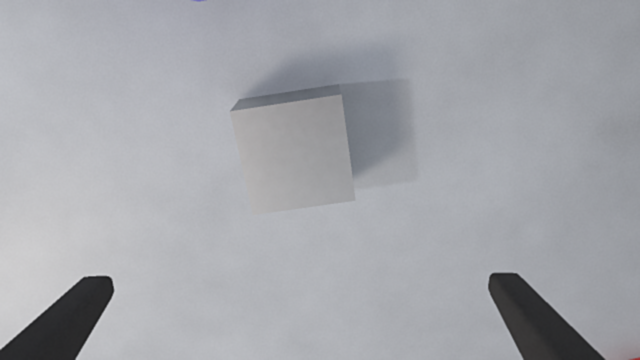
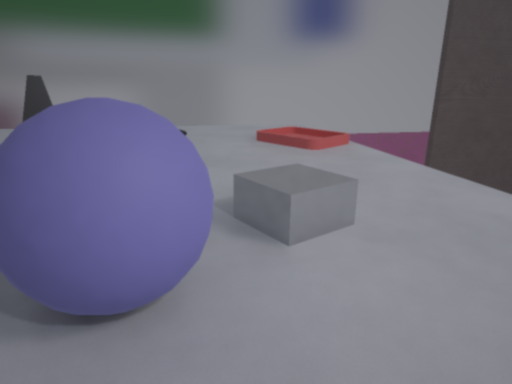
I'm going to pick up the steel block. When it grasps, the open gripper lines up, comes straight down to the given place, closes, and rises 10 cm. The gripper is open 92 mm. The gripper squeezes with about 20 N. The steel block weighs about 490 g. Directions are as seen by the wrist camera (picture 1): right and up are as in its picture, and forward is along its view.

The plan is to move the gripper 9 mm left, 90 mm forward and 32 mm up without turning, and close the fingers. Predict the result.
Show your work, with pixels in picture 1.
Open fingertips: [184, 165] and [394, 163]
Their height above the table: 29 mm
Way in: clear.
Between the pads: nothing. They close 3 mm short of it.
Answer: The fingers miss it, and close on air.

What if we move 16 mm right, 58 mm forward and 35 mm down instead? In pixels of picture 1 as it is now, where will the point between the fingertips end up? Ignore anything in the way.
[351, 342]
